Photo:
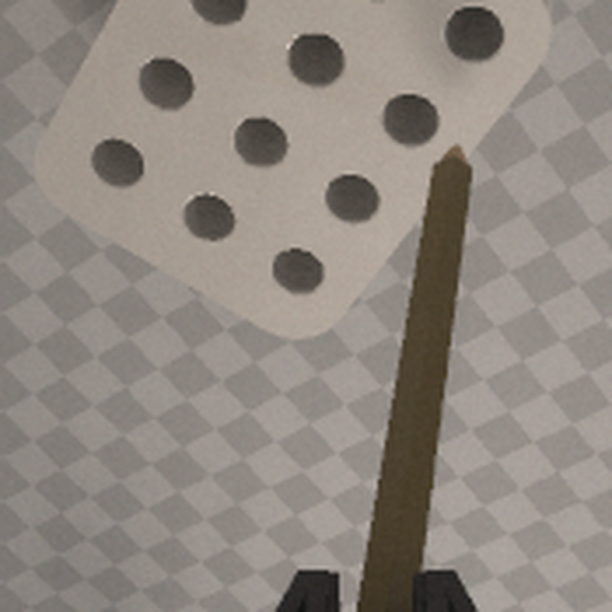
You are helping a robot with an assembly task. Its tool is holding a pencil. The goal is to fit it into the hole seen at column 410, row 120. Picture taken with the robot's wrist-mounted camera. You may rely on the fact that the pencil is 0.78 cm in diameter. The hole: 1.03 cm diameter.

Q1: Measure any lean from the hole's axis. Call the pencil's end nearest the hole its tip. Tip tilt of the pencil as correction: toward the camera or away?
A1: As correction, the tip should be tilted 4° away from the camera.
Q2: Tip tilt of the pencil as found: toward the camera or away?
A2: As found, the tip is tilted 4° toward the camera.
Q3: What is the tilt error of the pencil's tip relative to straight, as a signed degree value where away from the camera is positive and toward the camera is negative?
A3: -4°
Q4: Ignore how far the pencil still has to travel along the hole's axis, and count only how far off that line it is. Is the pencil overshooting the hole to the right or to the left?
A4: right
